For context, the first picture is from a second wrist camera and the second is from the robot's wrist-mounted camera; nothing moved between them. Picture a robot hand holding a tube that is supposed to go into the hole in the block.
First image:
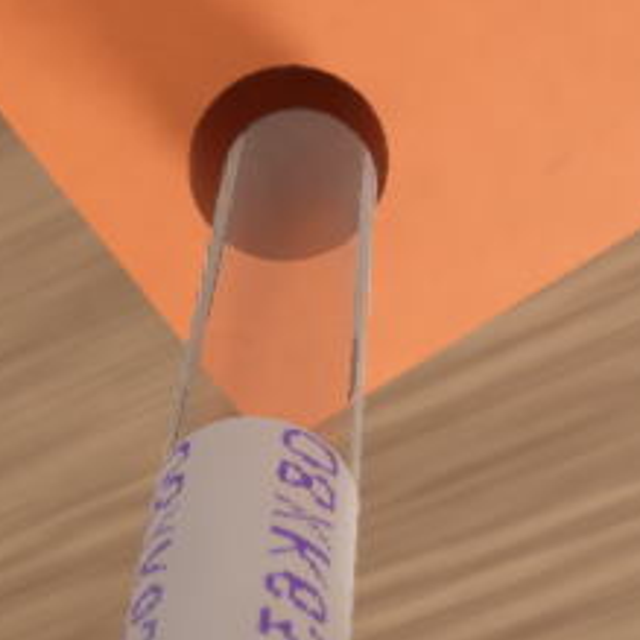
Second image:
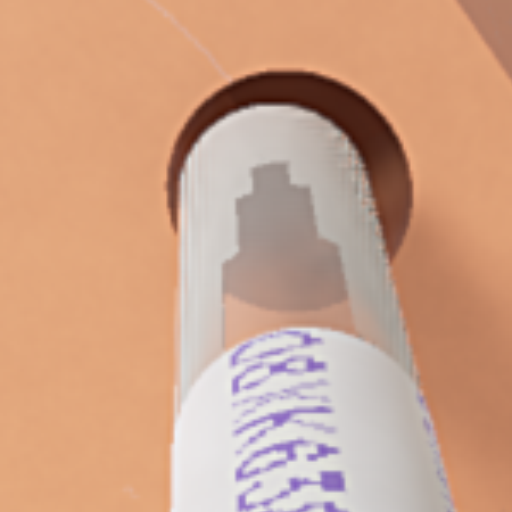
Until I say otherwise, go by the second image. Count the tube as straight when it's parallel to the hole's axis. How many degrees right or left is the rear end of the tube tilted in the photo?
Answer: 5° right.
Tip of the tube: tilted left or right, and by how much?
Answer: Left by 5°
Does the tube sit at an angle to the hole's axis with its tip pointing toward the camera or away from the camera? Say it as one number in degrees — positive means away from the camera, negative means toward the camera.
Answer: 2
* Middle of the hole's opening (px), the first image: x=288, y=167
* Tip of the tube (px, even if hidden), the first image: x=299, y=181
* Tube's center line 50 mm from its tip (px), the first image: x=241, y=609
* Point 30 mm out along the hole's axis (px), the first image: x=303, y=380
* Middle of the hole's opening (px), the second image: x=289, y=194
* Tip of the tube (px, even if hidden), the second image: x=274, y=196
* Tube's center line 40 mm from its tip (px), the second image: x=303, y=447
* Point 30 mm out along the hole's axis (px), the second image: x=253, y=370
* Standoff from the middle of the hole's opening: 1.6 mm
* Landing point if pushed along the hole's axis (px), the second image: x=275, y=188
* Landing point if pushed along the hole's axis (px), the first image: x=299, y=171
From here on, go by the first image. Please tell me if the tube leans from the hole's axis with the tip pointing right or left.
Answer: Right
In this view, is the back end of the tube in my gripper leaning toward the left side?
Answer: Yes
